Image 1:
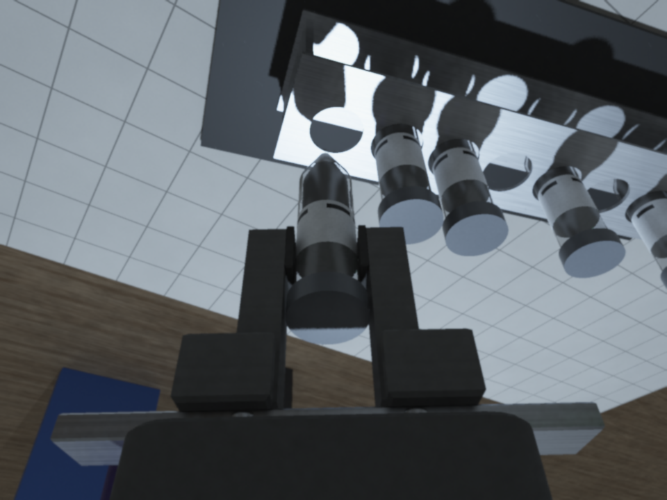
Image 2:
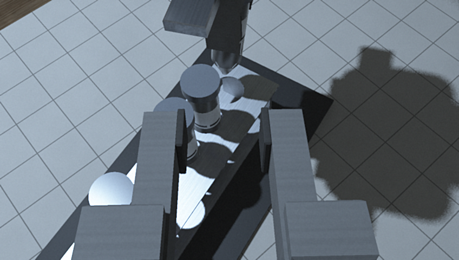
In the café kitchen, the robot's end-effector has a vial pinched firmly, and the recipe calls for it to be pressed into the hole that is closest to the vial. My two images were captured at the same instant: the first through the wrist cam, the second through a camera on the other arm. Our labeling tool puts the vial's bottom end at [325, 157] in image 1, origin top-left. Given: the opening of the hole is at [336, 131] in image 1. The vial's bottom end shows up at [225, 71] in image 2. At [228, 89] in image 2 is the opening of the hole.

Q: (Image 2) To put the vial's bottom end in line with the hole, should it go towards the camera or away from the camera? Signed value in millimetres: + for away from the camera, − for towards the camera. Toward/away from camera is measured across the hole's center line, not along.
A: -5.3
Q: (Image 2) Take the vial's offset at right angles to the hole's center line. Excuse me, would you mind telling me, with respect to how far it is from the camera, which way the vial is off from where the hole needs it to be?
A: Too far from the camera
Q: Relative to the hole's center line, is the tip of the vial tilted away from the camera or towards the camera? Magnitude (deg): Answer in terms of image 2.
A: 1° away
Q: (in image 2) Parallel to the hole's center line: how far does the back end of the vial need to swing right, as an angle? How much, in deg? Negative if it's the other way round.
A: -6
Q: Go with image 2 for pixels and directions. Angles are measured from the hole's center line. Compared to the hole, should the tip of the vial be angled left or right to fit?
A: Right.
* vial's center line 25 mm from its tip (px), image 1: [325, 198]
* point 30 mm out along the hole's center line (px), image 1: [339, 183]
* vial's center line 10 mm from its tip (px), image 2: [225, 62]
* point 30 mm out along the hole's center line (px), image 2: [225, 61]
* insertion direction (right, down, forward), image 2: [0.04, 0.47, 0.88]
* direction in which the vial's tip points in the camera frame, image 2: [-0.06, 0.45, 0.89]
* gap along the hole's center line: 12.5 mm
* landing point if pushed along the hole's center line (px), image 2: [225, 83]
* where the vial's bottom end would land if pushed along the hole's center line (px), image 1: [324, 137]
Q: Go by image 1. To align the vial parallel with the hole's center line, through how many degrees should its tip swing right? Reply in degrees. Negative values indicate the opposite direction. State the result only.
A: 0
